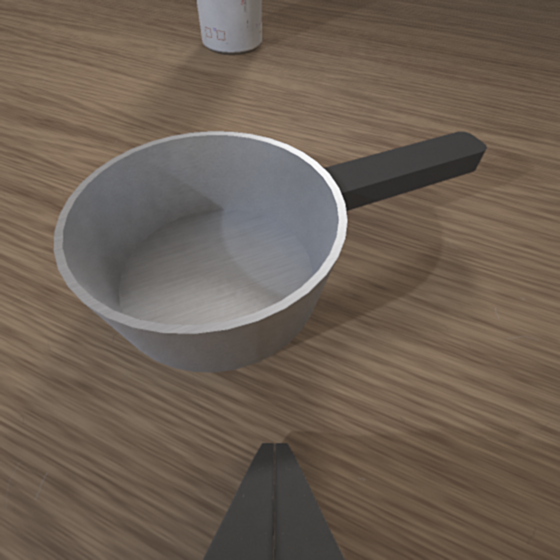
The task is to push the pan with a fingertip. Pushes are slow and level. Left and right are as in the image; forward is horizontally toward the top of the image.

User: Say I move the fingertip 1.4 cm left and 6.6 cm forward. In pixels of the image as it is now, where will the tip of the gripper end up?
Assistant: (249, 313)

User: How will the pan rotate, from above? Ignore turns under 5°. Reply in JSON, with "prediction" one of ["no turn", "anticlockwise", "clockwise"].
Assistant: {"prediction": "no turn"}

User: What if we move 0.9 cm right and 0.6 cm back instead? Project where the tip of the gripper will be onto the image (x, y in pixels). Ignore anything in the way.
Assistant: (295, 465)

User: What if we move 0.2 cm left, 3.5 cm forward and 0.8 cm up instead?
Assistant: (270, 361)
